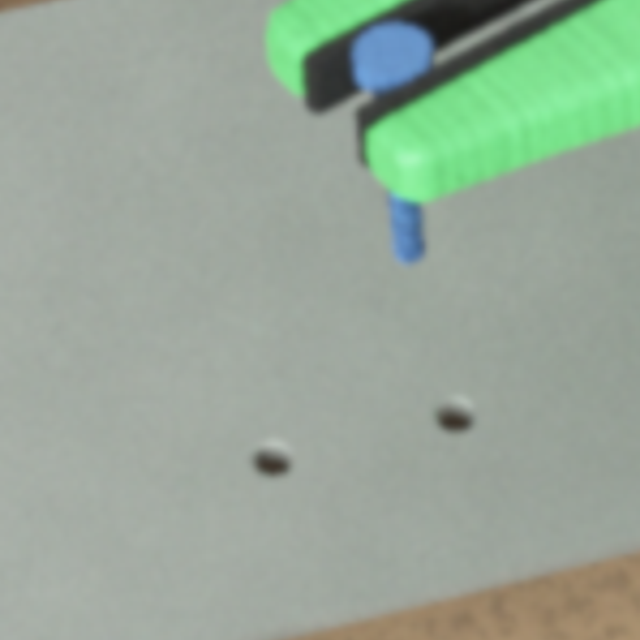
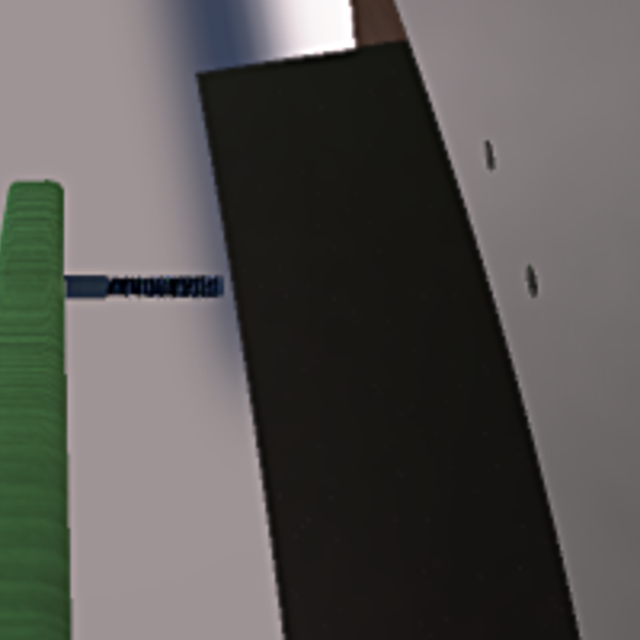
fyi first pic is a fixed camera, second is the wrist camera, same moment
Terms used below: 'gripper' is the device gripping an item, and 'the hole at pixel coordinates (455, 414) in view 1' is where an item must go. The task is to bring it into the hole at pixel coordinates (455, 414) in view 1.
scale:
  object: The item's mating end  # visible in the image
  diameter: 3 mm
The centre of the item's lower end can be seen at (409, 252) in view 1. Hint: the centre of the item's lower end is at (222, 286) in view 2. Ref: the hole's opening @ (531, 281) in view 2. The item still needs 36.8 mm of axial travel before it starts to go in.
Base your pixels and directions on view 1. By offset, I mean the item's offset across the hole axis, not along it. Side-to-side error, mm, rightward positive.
-6.3 mm
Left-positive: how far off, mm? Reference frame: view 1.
6.3 mm
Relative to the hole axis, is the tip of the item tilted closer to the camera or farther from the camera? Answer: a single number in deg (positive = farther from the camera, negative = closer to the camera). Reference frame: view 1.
-8.9
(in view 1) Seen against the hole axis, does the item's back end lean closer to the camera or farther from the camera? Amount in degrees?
8.9° farther
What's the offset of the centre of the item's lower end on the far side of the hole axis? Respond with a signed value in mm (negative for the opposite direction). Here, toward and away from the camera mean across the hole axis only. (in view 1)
-5.9
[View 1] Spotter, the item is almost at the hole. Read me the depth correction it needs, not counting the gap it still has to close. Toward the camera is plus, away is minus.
-5.9 mm
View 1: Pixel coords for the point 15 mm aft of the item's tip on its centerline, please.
(400, 140)
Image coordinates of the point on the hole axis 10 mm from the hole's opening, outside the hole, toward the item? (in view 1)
(462, 361)
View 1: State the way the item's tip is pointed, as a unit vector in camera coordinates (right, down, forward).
[0.11, 0.68, 0.72]
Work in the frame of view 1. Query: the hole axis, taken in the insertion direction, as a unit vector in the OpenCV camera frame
[-0.01, 0.55, 0.84]
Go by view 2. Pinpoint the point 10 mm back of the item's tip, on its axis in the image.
(140, 286)
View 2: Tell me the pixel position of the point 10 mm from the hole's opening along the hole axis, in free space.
(452, 295)
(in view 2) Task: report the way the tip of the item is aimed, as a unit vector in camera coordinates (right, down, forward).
[1.00, 0.00, -0.02]
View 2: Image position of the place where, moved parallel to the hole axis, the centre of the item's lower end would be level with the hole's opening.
(510, 239)
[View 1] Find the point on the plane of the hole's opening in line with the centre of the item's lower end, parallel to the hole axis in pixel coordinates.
(386, 456)
